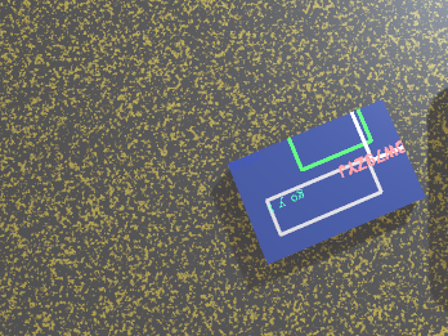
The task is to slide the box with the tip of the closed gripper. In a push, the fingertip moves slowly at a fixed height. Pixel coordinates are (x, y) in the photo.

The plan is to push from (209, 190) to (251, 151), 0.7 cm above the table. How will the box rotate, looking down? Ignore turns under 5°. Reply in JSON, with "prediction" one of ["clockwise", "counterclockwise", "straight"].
{"prediction": "clockwise"}
